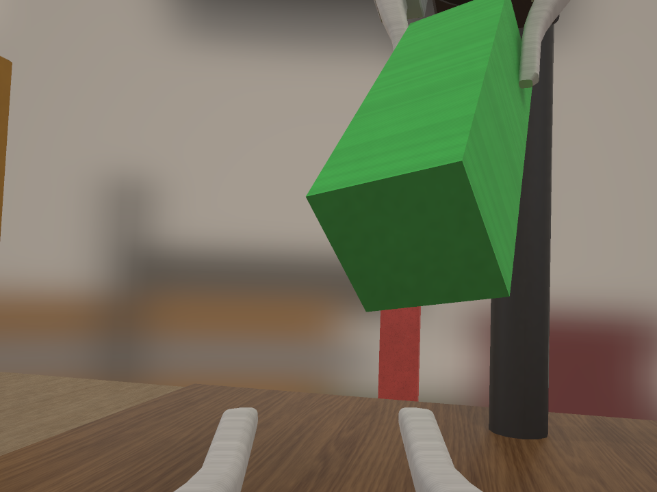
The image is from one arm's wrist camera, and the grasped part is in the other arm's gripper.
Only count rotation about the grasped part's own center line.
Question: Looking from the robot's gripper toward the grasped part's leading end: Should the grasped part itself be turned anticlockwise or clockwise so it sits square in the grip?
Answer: Anticlockwise
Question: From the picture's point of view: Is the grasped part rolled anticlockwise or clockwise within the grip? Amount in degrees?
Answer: 12° anticlockwise
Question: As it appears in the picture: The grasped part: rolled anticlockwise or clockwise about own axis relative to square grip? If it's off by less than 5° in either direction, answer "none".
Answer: Anticlockwise
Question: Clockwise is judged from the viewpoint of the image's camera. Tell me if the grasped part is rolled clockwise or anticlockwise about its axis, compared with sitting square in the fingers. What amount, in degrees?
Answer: 12° anticlockwise
